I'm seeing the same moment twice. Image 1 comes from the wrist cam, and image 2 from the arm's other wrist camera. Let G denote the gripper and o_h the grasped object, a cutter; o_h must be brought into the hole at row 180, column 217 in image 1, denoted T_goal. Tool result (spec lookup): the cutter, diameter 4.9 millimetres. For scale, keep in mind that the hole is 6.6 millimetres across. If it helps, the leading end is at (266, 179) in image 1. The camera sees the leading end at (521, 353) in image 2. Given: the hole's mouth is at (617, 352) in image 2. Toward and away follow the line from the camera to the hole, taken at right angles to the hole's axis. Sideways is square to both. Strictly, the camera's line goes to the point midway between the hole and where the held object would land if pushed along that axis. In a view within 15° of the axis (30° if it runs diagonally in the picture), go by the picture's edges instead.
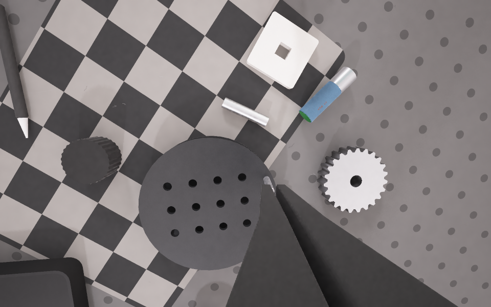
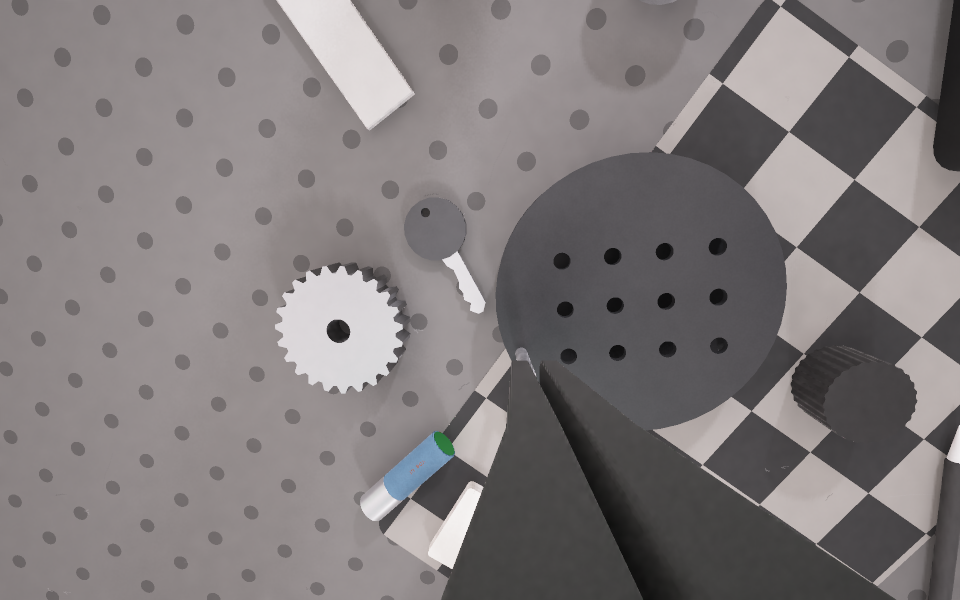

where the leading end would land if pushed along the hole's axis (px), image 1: (266, 178)
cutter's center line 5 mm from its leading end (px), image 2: (522, 356)
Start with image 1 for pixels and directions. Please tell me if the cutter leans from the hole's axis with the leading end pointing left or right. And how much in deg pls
right, 5 deg
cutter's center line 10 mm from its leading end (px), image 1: (267, 182)
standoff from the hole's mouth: 1.6 mm
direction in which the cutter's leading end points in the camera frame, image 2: [0.00, -0.17, 0.98]
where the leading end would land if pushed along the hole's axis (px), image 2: (521, 351)
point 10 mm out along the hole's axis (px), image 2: (623, 360)
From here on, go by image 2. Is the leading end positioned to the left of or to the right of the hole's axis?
left
